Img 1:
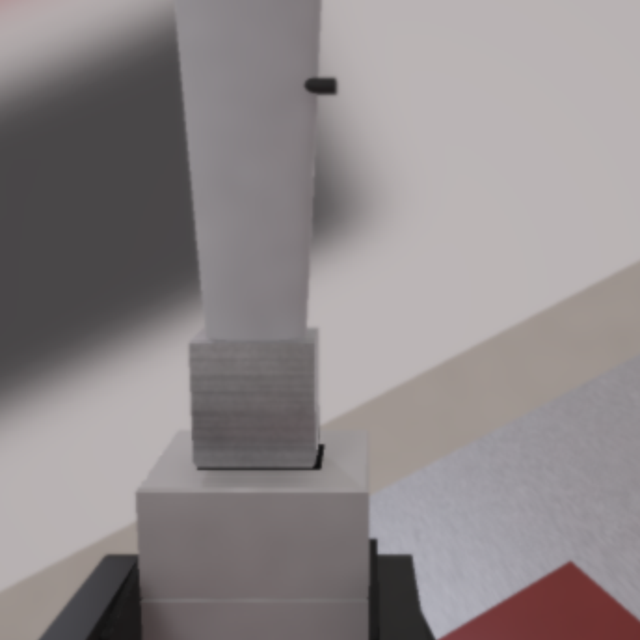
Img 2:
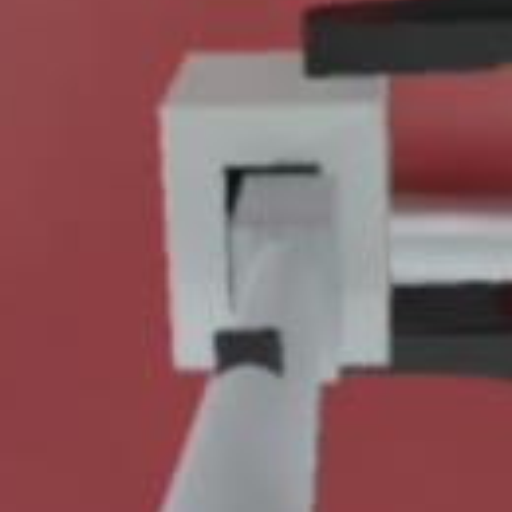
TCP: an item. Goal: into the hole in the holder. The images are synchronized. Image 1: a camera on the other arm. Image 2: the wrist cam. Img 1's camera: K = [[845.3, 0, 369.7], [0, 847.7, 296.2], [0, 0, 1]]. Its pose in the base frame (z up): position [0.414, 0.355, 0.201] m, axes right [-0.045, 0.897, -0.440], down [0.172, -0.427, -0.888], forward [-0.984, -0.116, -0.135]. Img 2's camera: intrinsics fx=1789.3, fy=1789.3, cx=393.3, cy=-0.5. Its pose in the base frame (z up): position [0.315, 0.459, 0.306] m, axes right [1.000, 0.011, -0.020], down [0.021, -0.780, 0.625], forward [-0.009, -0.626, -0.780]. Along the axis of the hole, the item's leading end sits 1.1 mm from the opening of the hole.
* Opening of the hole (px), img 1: [263, 456]
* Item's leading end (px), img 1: [259, 454]
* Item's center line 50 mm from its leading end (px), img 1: [250, 82]
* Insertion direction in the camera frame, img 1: [0.00, 0.99, 0.17]
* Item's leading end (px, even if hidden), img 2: [295, 244]
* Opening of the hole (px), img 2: [275, 239]
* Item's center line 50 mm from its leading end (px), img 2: [252, 464]
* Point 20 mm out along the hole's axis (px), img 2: [259, 310]
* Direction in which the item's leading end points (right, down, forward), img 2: [0.02, -0.22, 0.98]
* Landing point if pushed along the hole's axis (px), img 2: [296, 241]
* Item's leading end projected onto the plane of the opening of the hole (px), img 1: [259, 462]
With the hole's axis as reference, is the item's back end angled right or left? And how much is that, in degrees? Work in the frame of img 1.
0°
